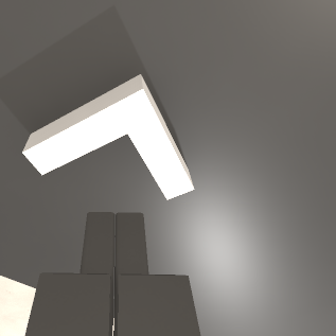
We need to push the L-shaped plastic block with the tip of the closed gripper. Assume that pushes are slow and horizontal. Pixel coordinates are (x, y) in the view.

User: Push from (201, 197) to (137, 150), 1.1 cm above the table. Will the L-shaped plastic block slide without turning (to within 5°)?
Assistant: Yes.
